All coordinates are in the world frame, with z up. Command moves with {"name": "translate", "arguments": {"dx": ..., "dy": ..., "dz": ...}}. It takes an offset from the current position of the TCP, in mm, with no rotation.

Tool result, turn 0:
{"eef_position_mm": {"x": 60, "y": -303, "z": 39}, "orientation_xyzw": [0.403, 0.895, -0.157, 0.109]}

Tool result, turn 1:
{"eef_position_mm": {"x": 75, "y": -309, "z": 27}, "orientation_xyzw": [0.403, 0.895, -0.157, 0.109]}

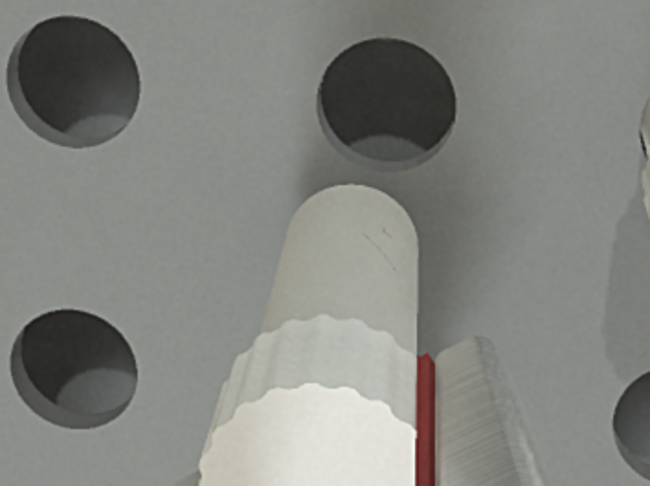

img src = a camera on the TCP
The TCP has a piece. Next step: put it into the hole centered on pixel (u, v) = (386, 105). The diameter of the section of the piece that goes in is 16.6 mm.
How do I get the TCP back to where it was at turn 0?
{"name": "translate", "arguments": {"dx": -15, "dy": 6, "dz": 12}}
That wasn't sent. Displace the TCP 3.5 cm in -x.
{"name": "translate", "arguments": {"dx": -35, "dy": 0, "dz": 0}}
